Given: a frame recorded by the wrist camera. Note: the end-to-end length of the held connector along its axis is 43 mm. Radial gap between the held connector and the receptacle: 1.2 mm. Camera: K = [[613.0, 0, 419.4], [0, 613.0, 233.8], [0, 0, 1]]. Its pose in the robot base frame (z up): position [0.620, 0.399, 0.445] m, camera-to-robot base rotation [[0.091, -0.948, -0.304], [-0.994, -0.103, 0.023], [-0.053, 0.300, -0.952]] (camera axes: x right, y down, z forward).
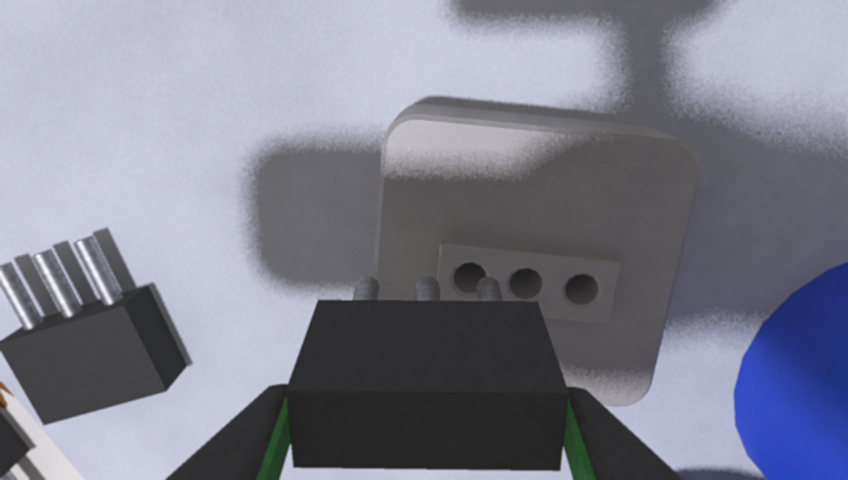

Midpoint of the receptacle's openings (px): (526, 285)
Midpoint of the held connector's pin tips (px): (427, 286)
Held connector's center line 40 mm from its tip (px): (426, 417)
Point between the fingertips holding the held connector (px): (426, 397)
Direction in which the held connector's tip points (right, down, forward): [0.01, -0.37, 0.93]
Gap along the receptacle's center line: 9.4 mm
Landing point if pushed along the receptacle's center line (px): (429, 270)
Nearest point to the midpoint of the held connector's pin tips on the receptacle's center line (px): (531, 302)
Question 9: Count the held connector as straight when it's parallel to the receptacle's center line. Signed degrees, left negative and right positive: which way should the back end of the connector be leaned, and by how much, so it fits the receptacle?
-1.6°
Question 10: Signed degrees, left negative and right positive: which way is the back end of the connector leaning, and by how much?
+1.6°
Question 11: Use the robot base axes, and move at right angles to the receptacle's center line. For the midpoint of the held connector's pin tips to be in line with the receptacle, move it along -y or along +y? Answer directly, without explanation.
-y
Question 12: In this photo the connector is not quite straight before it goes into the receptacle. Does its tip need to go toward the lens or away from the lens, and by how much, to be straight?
Away from the lens, 4.7°
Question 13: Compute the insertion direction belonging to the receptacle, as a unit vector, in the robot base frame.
[0.00, 0.00, -1.00]
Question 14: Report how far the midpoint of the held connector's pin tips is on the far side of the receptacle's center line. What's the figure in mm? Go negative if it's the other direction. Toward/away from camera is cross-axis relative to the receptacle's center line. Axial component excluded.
-5.4
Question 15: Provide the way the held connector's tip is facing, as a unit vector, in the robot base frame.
[0.07, 0.04, -1.00]
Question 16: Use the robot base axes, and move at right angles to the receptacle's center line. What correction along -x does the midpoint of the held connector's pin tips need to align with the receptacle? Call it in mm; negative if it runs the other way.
1.1
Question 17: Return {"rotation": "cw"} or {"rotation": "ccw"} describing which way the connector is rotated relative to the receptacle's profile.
{"rotation": "ccw"}
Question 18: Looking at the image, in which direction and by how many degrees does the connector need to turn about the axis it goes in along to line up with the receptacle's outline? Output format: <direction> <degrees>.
clockwise 5.0
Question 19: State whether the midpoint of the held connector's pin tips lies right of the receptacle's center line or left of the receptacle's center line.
Left
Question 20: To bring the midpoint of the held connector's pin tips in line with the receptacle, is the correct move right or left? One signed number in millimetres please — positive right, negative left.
20.2
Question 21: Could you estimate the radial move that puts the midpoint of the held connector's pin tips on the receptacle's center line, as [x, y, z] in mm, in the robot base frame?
[-1.1, -20.9, 0.0]
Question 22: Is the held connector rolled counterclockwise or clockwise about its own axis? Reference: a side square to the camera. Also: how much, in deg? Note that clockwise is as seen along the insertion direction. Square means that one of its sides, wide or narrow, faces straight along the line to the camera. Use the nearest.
0.0 degrees
